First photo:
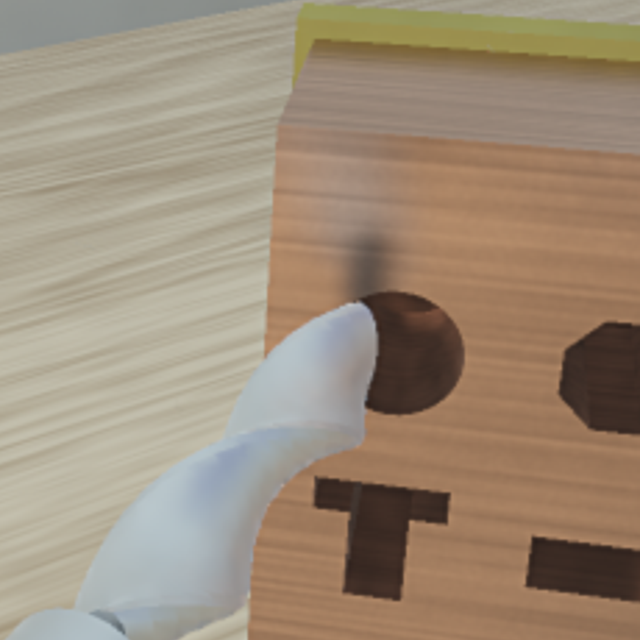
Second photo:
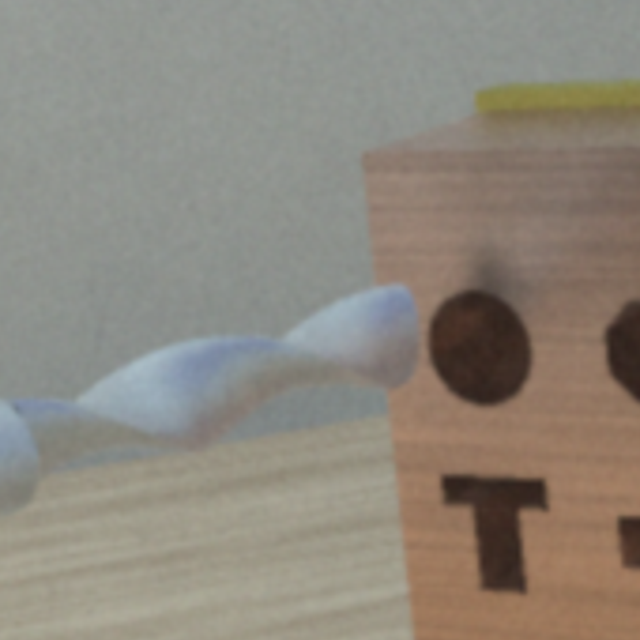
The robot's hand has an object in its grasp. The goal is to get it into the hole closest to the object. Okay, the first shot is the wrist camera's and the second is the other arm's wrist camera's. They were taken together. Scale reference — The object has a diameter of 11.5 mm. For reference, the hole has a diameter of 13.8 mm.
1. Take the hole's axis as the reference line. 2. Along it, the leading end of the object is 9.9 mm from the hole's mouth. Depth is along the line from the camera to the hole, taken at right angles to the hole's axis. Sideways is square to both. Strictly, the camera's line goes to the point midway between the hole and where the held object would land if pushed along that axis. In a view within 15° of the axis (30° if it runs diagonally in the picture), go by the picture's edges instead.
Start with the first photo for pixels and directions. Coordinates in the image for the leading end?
[349, 356]
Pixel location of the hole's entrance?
[394, 354]
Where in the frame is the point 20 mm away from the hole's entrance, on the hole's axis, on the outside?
[378, 449]
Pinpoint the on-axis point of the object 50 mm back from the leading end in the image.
[126, 629]
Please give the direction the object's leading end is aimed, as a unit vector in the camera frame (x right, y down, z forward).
[0.44, -0.37, 0.82]
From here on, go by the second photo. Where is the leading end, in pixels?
[402, 333]
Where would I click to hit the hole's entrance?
[479, 348]
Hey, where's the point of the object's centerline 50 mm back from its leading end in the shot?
[55, 438]
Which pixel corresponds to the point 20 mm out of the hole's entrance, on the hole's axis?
[389, 391]
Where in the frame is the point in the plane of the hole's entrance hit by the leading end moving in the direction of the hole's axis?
[446, 313]
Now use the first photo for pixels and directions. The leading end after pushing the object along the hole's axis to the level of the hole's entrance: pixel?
[359, 313]
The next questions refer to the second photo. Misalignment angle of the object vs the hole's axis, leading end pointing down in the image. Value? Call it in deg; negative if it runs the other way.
5
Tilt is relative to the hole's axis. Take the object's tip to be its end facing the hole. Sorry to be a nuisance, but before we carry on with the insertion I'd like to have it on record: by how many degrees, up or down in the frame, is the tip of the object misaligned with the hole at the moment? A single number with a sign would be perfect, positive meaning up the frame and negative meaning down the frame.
-5°
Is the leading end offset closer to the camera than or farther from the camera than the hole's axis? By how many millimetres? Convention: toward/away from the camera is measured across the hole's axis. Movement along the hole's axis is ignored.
Farther, 2.0 mm
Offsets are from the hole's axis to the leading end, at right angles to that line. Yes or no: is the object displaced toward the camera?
No
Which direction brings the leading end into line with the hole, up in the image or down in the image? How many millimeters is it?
Down, 5.2 mm
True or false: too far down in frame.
False
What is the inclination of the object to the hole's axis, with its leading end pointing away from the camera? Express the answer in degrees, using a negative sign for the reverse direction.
-11
